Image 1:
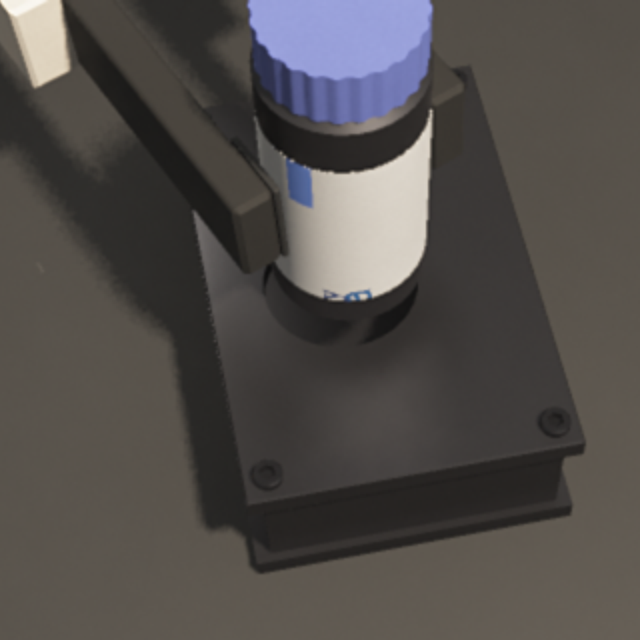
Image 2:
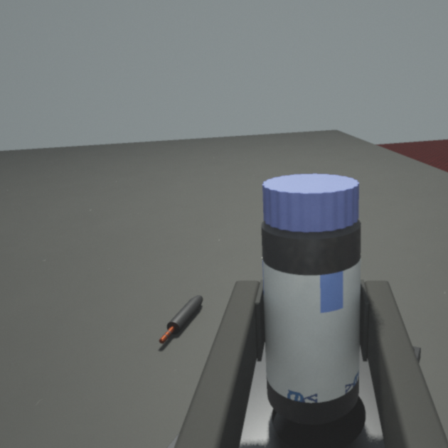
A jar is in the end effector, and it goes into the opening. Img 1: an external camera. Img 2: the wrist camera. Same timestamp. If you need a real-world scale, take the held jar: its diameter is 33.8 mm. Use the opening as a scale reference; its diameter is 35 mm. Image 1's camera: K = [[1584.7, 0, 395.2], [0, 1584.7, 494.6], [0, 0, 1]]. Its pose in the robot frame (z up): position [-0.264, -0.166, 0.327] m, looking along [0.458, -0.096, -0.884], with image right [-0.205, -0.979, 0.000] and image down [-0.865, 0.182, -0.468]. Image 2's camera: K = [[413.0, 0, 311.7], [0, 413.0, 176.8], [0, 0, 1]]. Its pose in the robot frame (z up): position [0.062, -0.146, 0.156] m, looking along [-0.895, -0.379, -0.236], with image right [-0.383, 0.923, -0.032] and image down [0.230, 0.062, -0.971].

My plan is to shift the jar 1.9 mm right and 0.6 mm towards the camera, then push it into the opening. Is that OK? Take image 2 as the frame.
No. Swing the jar's upper end 2.9° towards the camera, pivoting on its lower end. Then make that move, and guide it straight in.
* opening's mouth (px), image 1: (340, 281)
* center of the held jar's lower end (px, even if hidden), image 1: (347, 259)
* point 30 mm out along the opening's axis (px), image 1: (336, 197)
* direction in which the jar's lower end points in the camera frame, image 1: [-0.01, 0.42, 0.91]
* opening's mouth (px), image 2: (318, 412)
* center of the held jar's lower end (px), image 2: (313, 393)
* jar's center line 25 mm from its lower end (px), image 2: (312, 332)
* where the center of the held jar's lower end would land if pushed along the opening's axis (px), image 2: (313, 411)
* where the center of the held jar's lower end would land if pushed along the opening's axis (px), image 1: (348, 279)
